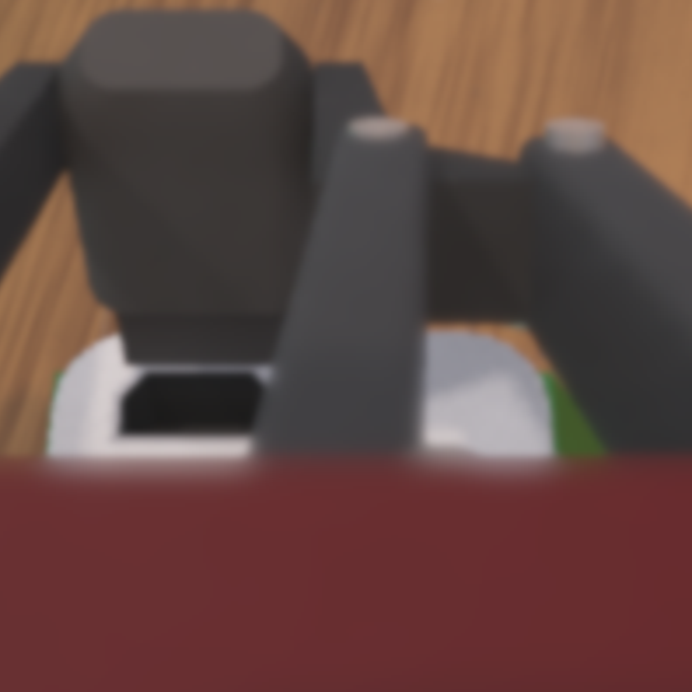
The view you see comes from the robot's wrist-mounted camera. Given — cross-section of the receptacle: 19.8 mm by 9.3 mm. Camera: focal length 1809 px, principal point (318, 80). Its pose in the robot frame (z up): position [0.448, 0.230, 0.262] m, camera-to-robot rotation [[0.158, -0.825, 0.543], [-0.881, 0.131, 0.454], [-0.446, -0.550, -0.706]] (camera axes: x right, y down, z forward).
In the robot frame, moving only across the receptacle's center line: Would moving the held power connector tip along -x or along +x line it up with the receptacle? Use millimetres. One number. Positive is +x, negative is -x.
-0.7
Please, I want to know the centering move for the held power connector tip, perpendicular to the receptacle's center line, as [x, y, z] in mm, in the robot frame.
[-0.7, 1.7, 0.9]
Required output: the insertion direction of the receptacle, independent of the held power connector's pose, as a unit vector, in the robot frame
[-0.08, 0.44, -0.90]
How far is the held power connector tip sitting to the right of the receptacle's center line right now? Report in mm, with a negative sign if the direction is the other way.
2.1
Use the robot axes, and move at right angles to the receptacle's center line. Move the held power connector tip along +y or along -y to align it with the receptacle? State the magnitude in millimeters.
1.7 mm +y
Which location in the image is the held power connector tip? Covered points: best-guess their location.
(208, 335)
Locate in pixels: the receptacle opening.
(198, 403)
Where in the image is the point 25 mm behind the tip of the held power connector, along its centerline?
(197, 219)
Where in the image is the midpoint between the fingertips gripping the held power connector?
(190, 115)
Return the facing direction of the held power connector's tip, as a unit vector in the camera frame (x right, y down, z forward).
[0.00, 0.61, 0.79]
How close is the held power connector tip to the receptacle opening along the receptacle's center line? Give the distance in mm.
16.3 mm
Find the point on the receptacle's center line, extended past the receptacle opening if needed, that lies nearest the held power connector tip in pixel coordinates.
(191, 338)
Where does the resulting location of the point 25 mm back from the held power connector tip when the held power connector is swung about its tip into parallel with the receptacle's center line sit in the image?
(197, 219)
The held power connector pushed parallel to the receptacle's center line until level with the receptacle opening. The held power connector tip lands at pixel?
(214, 400)
